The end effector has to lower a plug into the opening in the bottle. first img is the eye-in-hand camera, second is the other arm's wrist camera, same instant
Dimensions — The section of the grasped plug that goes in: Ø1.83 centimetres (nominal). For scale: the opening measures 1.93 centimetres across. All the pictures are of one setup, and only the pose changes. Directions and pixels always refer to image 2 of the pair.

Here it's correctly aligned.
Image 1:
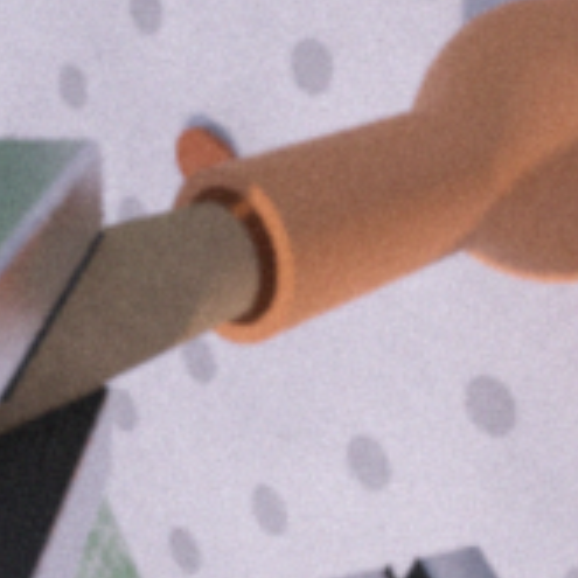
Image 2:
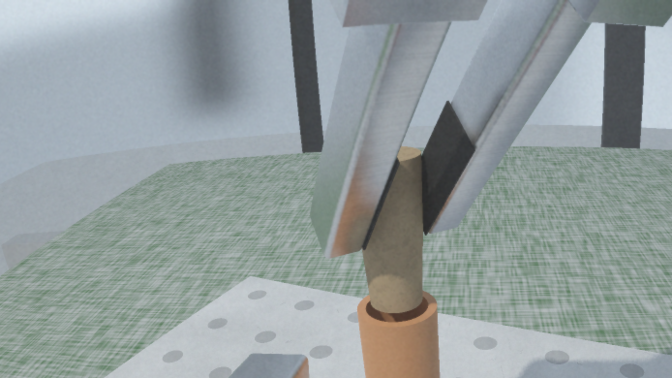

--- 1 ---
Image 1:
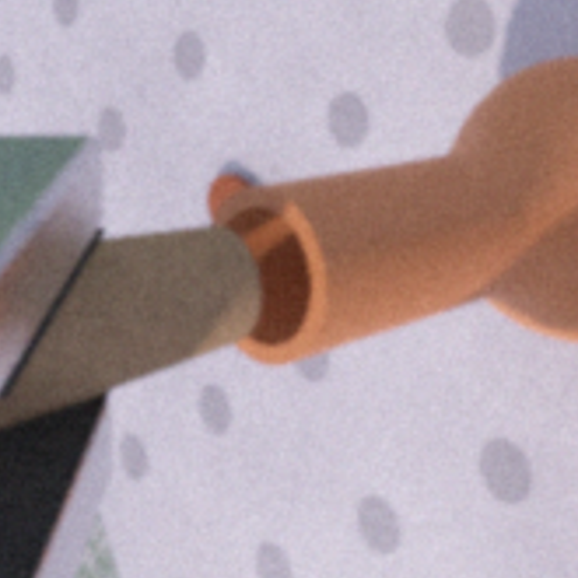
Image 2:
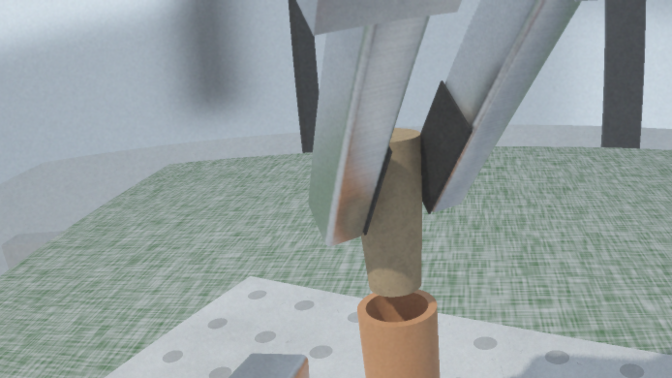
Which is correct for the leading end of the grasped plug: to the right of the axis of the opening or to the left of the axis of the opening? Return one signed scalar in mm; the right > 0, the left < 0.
0
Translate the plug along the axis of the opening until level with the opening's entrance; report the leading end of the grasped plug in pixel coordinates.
[397, 305]

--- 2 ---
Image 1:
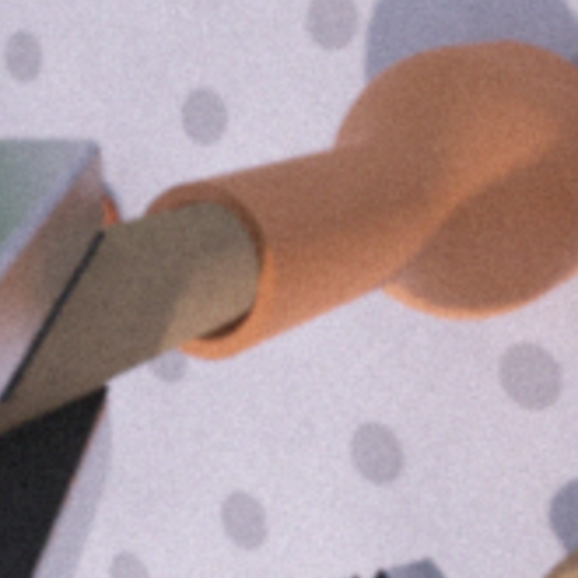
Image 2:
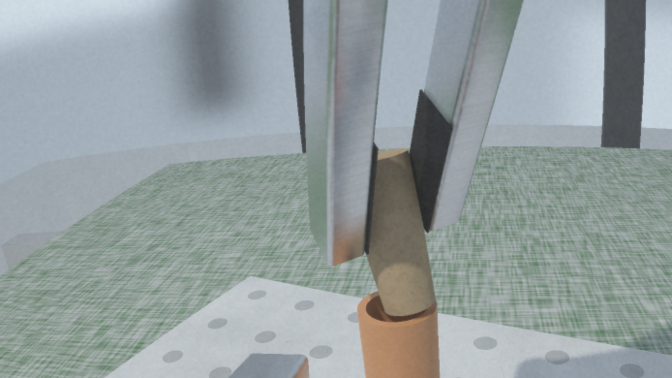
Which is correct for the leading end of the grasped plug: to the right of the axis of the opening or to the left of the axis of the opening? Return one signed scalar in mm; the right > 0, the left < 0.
4
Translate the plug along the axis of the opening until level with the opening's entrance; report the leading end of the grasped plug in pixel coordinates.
[410, 308]

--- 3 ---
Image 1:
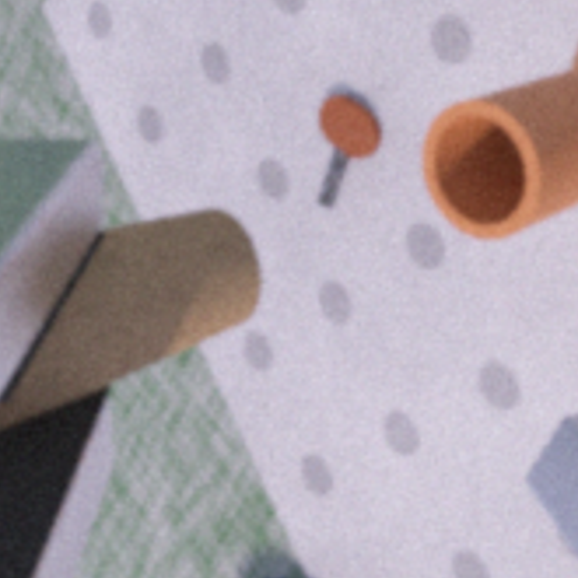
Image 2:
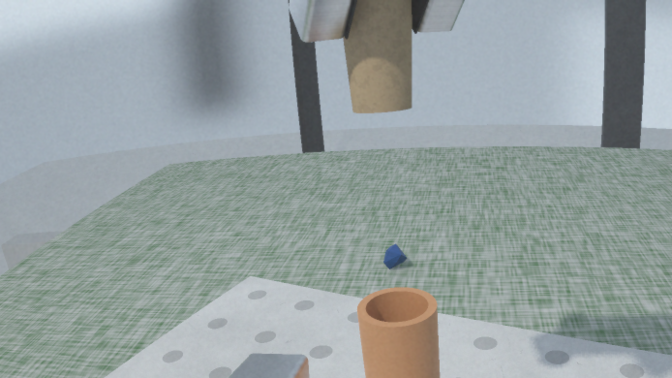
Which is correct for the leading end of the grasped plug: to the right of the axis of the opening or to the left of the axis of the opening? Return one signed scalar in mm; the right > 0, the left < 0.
0
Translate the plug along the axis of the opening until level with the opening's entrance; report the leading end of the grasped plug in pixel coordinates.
[396, 306]

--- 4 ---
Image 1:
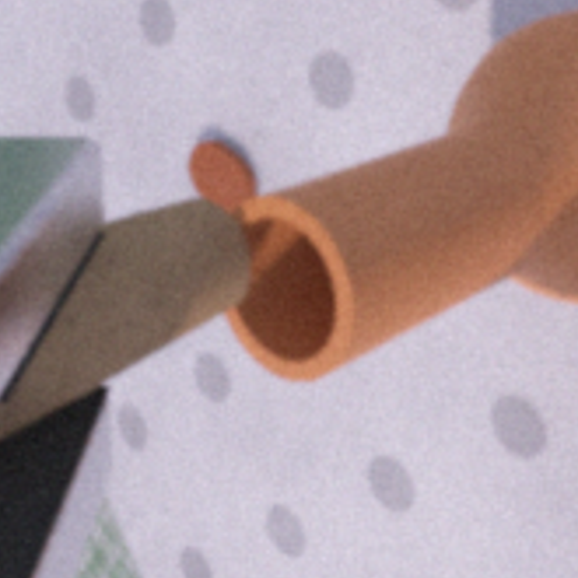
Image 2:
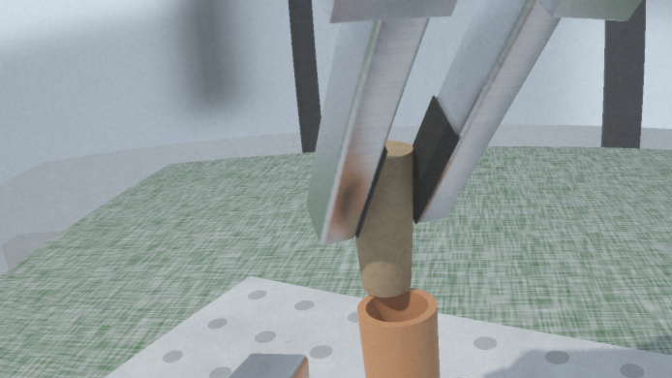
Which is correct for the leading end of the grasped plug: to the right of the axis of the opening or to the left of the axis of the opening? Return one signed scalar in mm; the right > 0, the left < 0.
-3
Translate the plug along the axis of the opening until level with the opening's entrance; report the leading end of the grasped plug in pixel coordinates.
[387, 288]

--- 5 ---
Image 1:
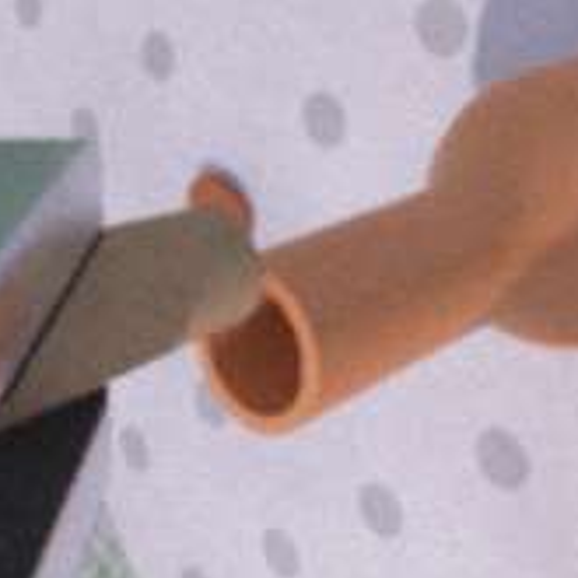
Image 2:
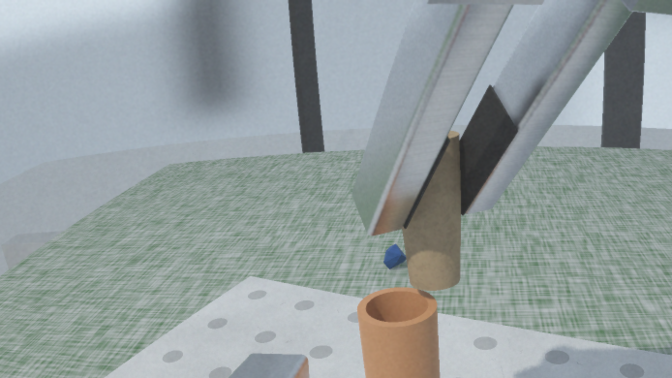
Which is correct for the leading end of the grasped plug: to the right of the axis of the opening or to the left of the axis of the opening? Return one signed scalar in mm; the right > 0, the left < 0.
12
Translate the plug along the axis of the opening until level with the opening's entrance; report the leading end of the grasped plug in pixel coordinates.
[435, 293]
